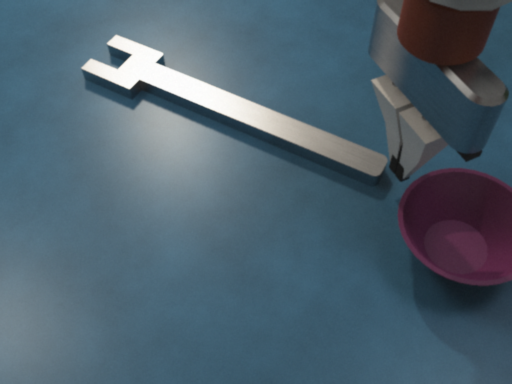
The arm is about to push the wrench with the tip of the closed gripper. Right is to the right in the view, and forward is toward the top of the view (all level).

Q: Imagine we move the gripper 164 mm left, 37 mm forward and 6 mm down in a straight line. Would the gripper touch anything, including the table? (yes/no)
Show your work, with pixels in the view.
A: Path of the gripper's tip: [398, 172] to [188, 142]
Height above the table: 18 mm to 12 mm
Nothing is in the way.
Answer: no
